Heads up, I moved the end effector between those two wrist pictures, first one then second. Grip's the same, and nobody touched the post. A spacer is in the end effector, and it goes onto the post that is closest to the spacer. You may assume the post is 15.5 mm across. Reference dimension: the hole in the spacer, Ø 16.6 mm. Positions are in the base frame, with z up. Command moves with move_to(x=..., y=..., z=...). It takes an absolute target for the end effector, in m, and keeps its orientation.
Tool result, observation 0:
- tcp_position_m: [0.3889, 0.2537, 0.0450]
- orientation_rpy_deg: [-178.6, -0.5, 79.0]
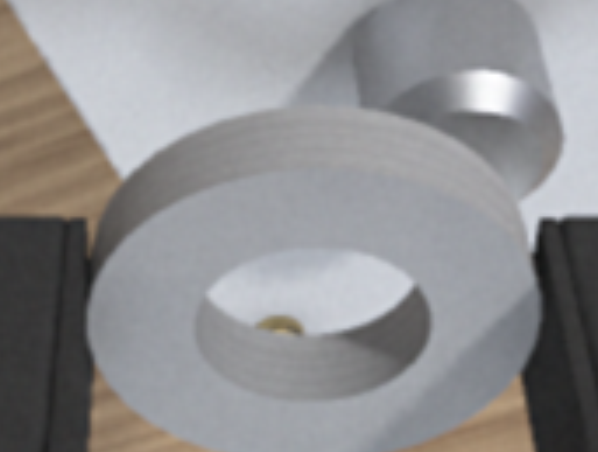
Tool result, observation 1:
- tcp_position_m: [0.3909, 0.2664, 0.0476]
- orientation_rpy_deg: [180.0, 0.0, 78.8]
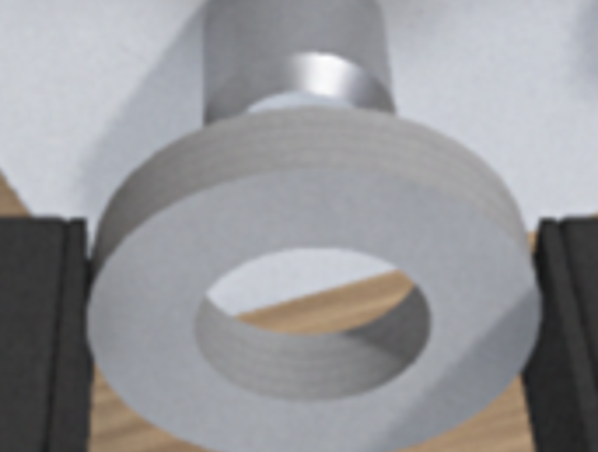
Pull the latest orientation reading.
[180.0, 0.0, 78.8]

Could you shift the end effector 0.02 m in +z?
move_to(x=0.3909, y=0.2664, z=0.0676)

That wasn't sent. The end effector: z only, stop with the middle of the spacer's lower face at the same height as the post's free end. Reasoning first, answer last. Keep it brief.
Now at [0.3909, 0.2664, 0.0476]
Move by [0.0000, 0.0000, -0.0118]
x: 0.3909 + 0.0000 = 0.3909
y: 0.2664 + 0.0000 = 0.2664
z: 0.0476 - 0.0118 = 0.0358
So: move_to(x=0.3909, y=0.2664, z=0.0358)

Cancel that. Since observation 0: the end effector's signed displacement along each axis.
[0.0020, 0.0127, 0.0026]
